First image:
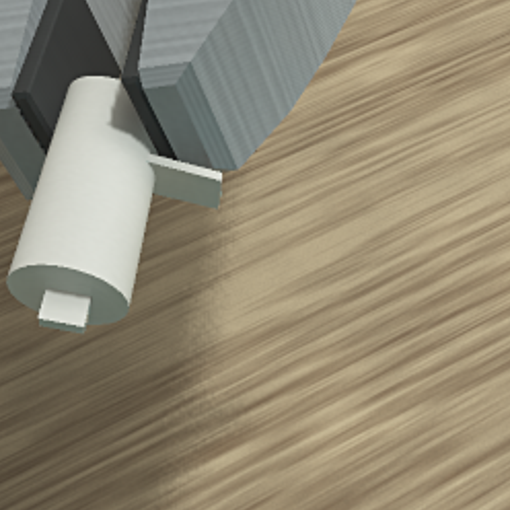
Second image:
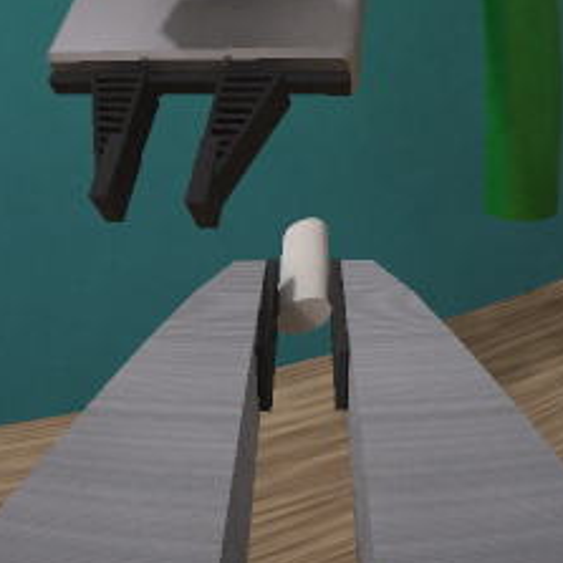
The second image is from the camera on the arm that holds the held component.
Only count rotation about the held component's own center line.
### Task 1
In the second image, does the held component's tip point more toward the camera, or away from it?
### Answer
away
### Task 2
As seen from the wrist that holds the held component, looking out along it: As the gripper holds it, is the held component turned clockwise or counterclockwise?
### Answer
counterclockwise
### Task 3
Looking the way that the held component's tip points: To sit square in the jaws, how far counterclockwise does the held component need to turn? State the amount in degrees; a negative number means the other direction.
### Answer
-26.7
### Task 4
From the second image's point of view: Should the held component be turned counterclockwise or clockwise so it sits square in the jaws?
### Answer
clockwise
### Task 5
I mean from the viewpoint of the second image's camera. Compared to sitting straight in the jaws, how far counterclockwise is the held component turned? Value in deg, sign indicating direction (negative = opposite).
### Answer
26.7
